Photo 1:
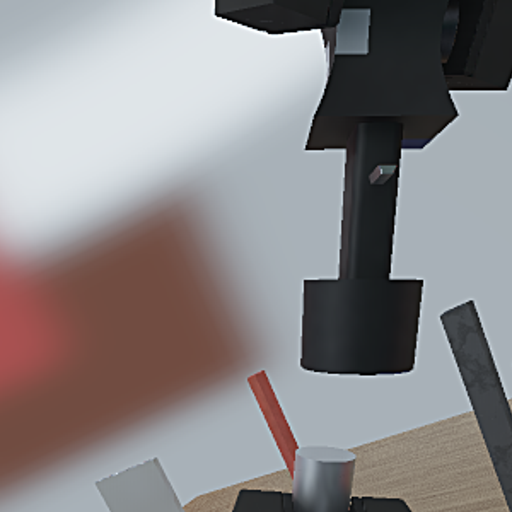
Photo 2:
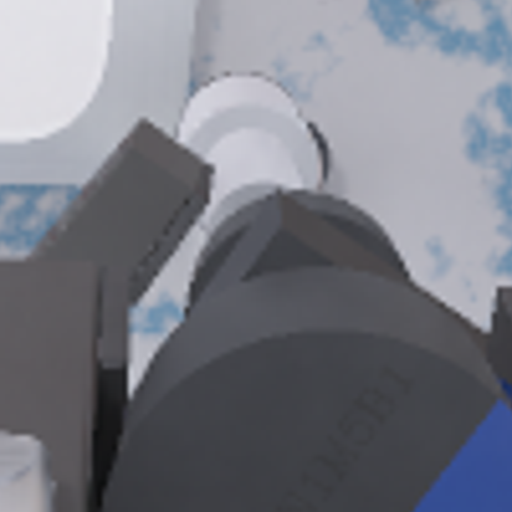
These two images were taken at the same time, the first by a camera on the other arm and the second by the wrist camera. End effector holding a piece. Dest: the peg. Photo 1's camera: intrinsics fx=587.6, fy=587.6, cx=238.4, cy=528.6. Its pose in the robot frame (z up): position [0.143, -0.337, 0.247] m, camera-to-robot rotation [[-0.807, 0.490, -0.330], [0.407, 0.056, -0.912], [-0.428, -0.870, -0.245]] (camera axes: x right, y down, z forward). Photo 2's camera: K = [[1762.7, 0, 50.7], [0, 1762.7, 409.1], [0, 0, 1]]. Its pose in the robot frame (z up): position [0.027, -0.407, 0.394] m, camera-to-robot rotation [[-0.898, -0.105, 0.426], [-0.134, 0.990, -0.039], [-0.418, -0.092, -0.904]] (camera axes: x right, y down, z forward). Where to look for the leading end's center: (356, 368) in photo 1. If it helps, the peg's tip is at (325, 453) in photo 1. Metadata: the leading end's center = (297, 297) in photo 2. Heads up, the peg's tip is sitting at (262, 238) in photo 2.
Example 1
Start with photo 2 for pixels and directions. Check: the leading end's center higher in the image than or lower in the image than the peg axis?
Lower
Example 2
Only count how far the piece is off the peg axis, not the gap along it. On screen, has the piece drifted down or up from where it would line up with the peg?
Down
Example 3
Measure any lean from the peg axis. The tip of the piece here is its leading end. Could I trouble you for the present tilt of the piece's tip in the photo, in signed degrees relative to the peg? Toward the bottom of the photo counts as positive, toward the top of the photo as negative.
+2°
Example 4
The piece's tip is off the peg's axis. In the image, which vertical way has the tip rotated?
Down
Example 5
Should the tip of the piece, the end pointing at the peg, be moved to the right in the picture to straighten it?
No
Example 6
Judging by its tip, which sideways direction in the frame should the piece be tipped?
Left
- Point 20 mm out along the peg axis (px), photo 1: (337, 344)
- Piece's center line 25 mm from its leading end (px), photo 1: (367, 211)
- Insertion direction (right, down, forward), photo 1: [-0.05, 0.92, 0.38]
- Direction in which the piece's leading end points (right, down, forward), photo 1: [0.00, 0.93, 0.37]
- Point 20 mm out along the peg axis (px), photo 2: (271, 277)
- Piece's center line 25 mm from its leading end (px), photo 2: (304, 353)
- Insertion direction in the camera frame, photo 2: [0.08, -0.27, 0.96]
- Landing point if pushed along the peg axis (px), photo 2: (288, 264)
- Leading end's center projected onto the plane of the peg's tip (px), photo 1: (345, 455)
